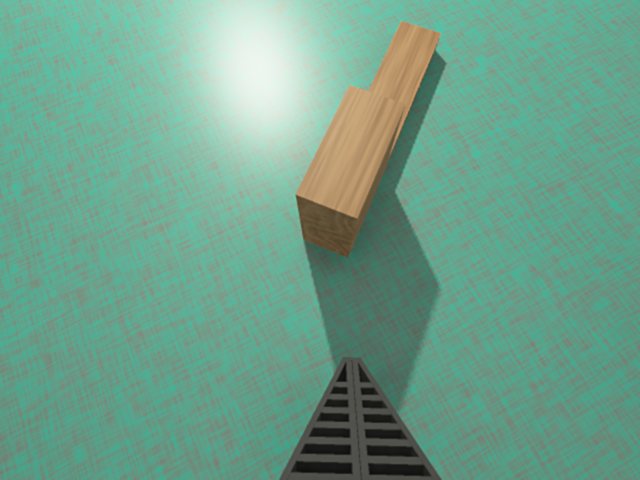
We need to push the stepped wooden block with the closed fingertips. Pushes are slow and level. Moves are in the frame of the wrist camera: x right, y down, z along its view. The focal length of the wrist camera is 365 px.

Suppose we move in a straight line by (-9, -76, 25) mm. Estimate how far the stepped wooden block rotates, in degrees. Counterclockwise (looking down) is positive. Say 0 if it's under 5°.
-8
